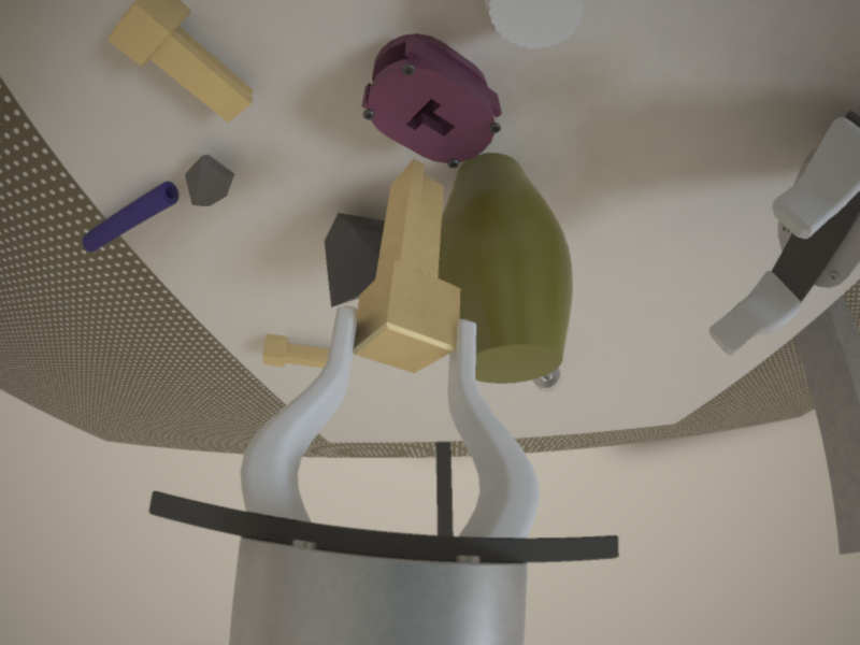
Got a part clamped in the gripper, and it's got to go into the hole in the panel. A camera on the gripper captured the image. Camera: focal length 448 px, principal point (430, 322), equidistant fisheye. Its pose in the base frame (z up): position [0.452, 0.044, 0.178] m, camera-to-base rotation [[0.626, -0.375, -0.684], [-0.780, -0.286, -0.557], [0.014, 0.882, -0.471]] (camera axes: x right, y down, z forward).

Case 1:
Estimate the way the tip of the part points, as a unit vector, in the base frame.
[0.03, -0.07, -1.00]
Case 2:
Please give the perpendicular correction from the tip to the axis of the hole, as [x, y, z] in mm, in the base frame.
[8.5, -0.1, 0.0]
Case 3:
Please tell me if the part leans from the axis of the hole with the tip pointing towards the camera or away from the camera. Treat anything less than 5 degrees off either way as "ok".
ok
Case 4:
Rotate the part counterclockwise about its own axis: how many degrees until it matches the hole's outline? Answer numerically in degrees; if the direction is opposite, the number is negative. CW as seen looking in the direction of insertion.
-5
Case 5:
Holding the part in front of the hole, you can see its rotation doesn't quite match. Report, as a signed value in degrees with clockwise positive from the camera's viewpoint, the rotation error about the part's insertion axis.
-5 degrees
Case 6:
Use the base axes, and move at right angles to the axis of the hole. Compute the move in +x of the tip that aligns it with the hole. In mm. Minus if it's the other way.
+9
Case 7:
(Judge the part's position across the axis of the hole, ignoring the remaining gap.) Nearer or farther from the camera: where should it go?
nearer
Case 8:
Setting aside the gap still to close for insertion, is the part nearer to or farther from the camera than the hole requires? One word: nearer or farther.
farther
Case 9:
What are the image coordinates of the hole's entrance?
(434, 121)
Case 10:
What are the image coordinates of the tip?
(420, 181)
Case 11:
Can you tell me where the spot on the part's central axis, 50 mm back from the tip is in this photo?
(408, 296)
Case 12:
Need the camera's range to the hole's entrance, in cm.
18.2 cm
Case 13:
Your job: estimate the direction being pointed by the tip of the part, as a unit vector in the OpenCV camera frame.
[0.06, -0.87, 0.49]
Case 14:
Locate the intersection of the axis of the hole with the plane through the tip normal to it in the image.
(435, 168)
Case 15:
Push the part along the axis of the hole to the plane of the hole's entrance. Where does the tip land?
(420, 134)
